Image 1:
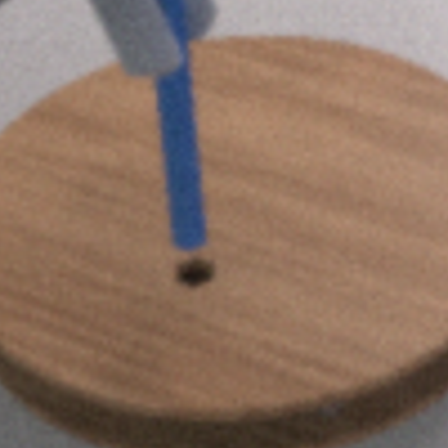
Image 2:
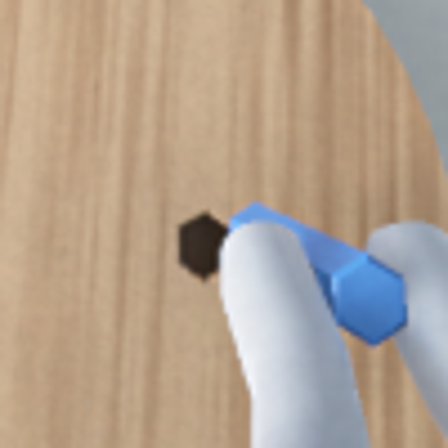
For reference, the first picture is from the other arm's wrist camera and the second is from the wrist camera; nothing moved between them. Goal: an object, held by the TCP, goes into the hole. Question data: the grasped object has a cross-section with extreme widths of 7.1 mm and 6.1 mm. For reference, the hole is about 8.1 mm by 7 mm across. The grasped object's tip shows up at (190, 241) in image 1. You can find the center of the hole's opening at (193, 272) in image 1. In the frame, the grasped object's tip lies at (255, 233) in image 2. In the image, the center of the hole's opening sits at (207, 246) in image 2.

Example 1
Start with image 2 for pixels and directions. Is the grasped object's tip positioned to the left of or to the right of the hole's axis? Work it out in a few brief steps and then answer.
Tip at (255, 233), hole at (207, 246)
Gap along the axis ≈ 11.8 mm
Pushed straight in, it lands at (237, 223)
Its miss has a component of 31.3 px to the right
Scale that way ≈ 7.74 px/mm
Offset = 31.3 / 7.74 = 4.0 mm
Answer: right

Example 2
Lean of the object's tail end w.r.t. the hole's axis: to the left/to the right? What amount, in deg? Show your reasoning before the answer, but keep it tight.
Tip at (255, 233)
50 mm back along its center line: (359, 293)
If it were straight, that would be at (376, 298)
The difference has a component of 16.4 px to the left
At about 11.53 px/mm, that's 16.4 / 11.53 = 1.4 mm
Its tail end leans asin(1.4 / 50) = 2° that way, so its tip points to the right
Answer: 2 degrees left

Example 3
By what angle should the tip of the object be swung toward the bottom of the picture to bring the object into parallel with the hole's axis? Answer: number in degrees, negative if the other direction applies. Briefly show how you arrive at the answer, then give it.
Tip at (255, 233)
50 mm back along its center line: (359, 293)
If it were straight, that would be at (376, 298)
The difference has a component of 5.0 px toward the top of the picture
At about 13.23 px/mm, that's 5.0 / 13.23 = 0.4 mm
Its tail end leans asin(0.4 / 50) = 0° that way
Answer: 0

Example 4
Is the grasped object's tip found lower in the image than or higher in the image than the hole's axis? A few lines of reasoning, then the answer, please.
Tip at (255, 233), hole at (207, 246)
Gap along the axis ≈ 11.8 mm
Pushed straight in, it lands at (237, 223)
Its miss has a component of 23.2 px toward the top of the picture
Scale that way ≈ 8.7 px/mm
Offset = 23.2 / 8.7 = 2.7 mm
Answer: higher
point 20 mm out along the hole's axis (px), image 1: (182, 188)
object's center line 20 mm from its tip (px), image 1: (180, 151)
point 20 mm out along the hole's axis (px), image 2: (237, 268)
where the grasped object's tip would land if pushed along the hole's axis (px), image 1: (196, 289)

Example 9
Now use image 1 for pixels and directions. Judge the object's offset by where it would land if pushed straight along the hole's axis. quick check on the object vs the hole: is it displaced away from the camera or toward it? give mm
toward the camera, 4.8 mm

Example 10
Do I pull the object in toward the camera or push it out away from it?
Push it out away from the camera, 4.8 mm.
